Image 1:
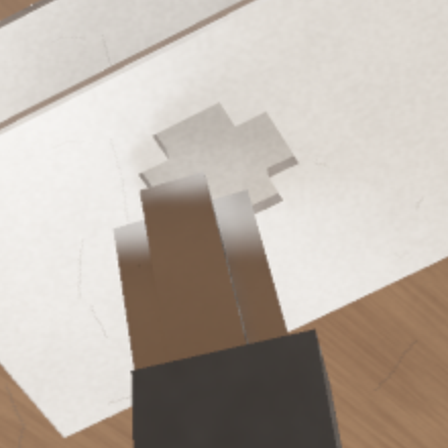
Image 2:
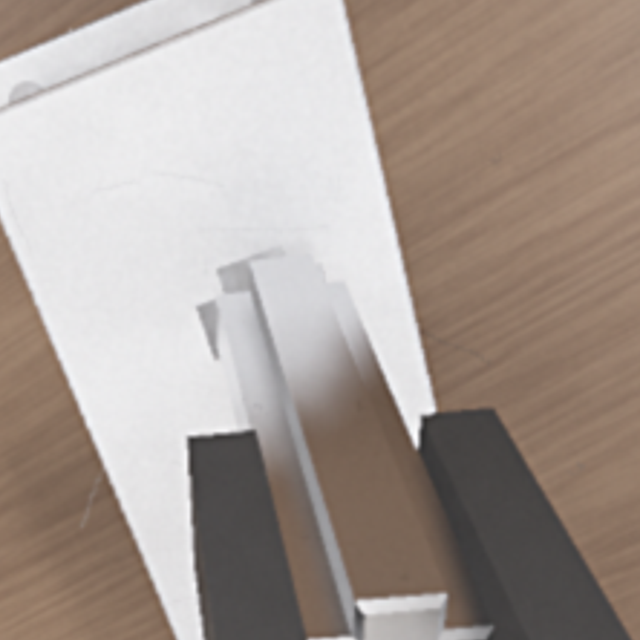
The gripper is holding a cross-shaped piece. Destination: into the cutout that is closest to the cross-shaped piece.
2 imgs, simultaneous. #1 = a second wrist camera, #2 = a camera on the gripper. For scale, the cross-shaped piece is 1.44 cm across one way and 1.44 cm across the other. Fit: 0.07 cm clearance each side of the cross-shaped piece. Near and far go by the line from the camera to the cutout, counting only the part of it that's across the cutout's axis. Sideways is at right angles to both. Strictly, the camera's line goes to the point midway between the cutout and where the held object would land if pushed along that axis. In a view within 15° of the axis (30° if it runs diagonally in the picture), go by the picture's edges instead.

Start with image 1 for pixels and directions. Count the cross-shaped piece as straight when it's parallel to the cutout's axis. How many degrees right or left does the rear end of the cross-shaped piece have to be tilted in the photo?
3° left.
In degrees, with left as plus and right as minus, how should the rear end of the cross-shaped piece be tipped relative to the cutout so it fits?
+3°
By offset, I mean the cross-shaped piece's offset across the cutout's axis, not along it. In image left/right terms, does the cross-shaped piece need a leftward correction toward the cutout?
No
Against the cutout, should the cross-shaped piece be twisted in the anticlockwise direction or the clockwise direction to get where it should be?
anticlockwise
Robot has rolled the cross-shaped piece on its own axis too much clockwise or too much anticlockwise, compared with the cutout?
clockwise
